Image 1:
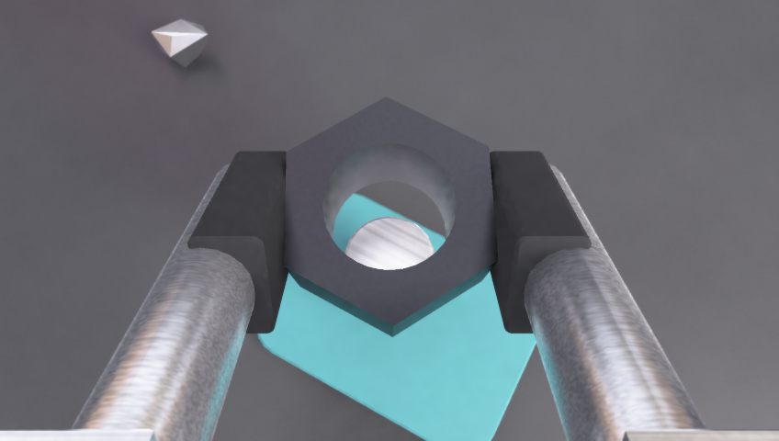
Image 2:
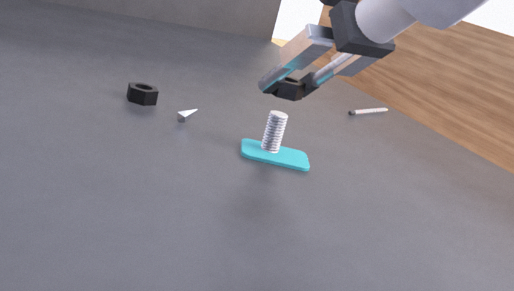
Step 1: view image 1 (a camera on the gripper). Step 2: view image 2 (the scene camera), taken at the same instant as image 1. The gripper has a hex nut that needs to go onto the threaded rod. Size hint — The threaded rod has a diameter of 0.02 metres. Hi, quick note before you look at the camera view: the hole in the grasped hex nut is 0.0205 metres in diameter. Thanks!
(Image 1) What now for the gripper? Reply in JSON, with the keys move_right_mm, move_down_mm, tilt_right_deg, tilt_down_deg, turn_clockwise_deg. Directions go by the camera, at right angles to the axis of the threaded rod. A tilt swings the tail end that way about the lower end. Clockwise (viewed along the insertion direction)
{"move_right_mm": -0.2, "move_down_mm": 0.0, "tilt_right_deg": 0, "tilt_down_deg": 0, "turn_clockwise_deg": 0}
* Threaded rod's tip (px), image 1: (389, 258)
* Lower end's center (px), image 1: (389, 233)
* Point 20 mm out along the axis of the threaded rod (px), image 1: (388, 233)
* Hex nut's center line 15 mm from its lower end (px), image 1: (389, 208)
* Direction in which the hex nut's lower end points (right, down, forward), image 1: [0.00, 0.29, 0.96]
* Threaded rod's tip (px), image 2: (279, 113)
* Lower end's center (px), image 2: (284, 95)
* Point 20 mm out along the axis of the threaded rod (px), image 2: (284, 95)
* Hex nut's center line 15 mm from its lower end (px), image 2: (288, 81)
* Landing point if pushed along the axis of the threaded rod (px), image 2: (279, 113)
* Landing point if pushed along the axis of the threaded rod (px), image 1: (389, 258)
